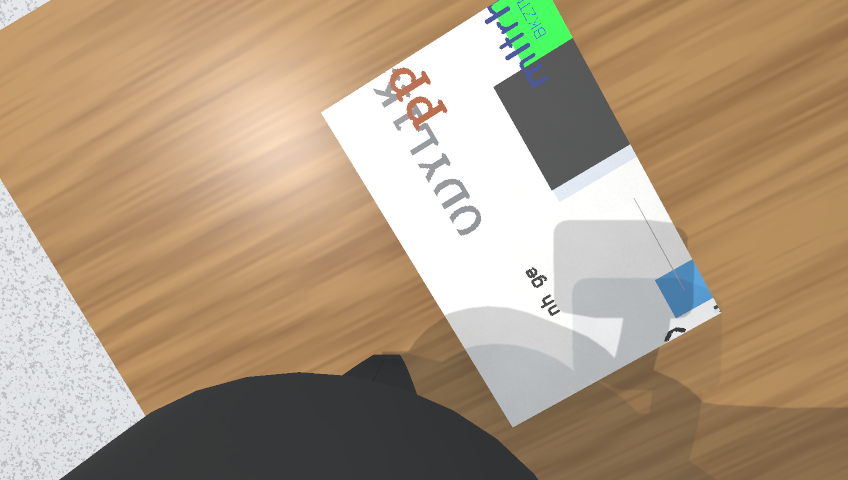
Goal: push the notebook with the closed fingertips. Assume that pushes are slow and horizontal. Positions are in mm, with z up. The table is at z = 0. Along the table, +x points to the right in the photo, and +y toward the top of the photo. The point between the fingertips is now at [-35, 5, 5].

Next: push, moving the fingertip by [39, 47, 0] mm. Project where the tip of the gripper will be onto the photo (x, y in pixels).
[487, 244]

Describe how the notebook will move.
It slides along with almost no turn.

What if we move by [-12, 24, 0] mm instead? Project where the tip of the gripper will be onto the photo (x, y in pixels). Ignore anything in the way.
[355, 304]

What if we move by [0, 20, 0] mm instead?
[386, 314]

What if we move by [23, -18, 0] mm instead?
[446, 406]
